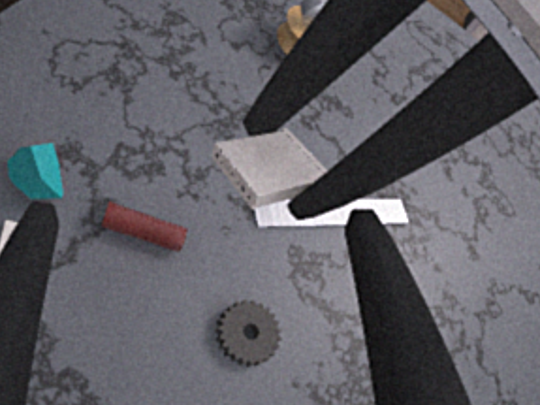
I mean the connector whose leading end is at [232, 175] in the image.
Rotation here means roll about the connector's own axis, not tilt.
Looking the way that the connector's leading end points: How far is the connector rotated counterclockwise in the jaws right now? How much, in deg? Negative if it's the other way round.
-18
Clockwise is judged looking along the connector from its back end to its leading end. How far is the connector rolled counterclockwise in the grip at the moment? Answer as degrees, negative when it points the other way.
-18
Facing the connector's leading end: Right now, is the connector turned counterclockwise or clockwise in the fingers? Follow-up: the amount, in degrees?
Counterclockwise, 18°
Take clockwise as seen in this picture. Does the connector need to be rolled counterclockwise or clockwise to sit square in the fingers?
Clockwise
